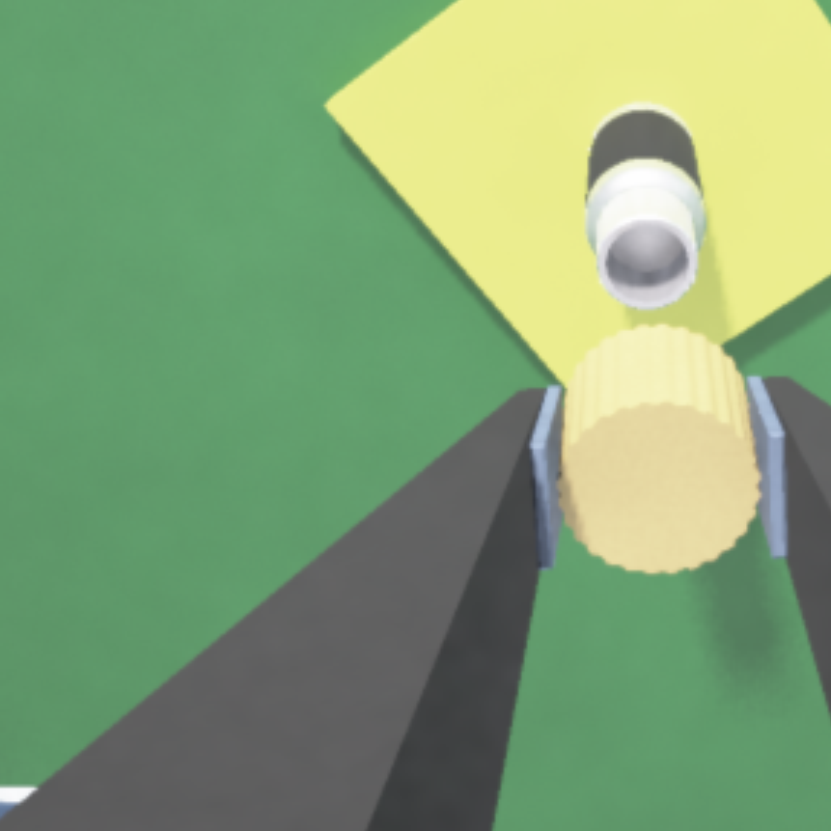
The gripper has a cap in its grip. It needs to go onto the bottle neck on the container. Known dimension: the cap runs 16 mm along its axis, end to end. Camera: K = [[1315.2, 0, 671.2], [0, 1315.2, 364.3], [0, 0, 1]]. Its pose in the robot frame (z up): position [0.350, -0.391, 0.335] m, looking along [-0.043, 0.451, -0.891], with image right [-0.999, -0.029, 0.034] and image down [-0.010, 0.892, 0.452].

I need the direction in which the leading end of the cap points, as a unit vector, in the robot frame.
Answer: [-0.01, 0.00, -1.00]
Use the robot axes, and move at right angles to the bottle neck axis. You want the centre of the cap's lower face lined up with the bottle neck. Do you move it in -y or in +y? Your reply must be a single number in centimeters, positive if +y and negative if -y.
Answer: -0.41
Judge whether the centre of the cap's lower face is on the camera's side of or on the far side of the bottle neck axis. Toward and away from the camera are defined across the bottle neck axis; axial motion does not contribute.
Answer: Far side
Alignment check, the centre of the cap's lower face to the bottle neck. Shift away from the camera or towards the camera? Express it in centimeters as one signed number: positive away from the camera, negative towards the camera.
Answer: -0.42
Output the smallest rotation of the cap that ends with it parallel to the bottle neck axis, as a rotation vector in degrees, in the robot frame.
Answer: [0, 0, 0]
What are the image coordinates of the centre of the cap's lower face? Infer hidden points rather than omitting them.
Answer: x=655, y=406
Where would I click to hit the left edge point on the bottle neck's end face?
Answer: x=596, y=266
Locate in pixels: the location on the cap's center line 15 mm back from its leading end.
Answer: x=658, y=482
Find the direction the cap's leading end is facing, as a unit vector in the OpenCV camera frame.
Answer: [-0.03, -0.46, 0.89]
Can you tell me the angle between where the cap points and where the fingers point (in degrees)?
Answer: 16°
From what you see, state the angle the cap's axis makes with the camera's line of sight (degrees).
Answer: 29°
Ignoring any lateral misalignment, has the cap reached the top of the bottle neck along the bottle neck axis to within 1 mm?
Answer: No
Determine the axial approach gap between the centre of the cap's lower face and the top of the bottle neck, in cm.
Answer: 2.94 cm
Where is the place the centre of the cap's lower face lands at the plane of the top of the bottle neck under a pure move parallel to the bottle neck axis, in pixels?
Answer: x=650, y=294
